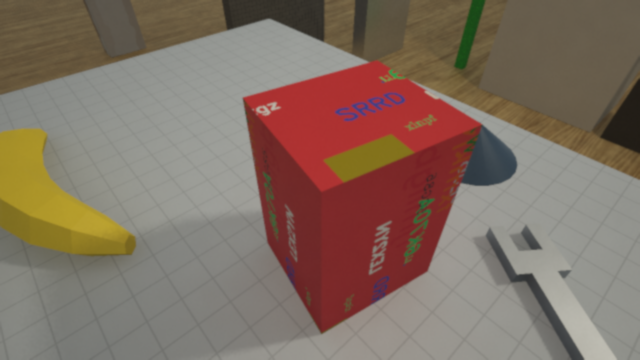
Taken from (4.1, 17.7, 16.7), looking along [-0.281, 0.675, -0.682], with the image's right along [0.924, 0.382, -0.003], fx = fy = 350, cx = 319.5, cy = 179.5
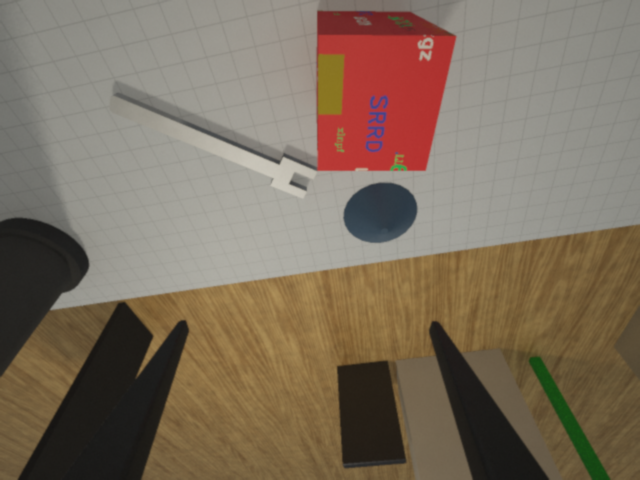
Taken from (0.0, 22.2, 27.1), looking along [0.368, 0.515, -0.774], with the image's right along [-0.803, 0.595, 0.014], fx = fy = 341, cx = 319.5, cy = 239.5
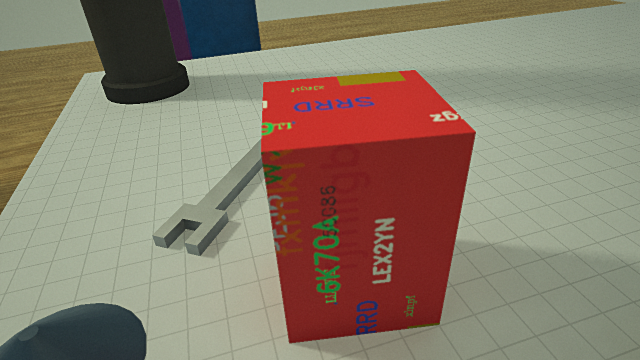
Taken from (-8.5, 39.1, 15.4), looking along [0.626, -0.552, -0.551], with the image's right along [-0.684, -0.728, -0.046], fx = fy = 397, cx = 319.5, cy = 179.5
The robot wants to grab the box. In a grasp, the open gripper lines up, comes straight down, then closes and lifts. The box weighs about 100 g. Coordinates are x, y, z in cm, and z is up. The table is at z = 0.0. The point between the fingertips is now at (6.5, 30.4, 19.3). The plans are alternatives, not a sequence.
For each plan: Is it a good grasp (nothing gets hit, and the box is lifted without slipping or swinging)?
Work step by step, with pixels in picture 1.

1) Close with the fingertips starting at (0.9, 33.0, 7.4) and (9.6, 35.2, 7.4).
Open fingertips: (377, 106) and (568, 120)
Their height above the table: 7.4 cm
Way in: a finger hits the box at (379, 63).
Answer: No.

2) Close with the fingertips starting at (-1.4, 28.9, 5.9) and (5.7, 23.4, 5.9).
Open fingertips: (304, 166) and (441, 333)
Their height above the table: 5.9 cm
Way in: a finger hits the box at (307, 96).
Answer: No.

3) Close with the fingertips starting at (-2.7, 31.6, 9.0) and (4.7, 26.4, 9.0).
Open fingertips: (299, 76) and (444, 189)
Their height above the table: 9.0 cm
Way in: clear.
The fingers overlap it by 0.6 cm from their tips.
Width at the pads: 6.2 cm
Once gripped, the pads press on it head-on.
Weight: about 100 g
Center of mass: (349, 197), 0.2 cm horizontally from the middle of where it's gripped
The pads can hold that.
Answer: Yes.
